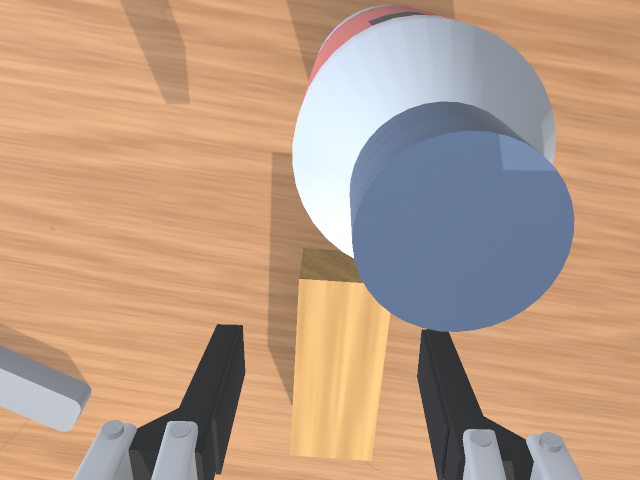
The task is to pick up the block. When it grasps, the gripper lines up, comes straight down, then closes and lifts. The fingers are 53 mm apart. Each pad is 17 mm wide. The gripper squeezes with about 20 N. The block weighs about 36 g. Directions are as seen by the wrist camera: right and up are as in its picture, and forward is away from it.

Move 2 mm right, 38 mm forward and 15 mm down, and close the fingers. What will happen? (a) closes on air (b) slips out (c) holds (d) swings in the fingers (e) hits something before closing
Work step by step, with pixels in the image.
Open fingertips: [264, 368] and [407, 372]
Their height above the table: 20 mm
Way in: clear.
The fingers overlap it by 5 mm from their tips.
Width at the pads: 31 mm
Once gripped, the pads press on it head-on.
Weight: about 36 g
Center of mass: [338, 356], 1 mm horizontally from the middle of where it's gripped
The pads can hold that.
Answer: c
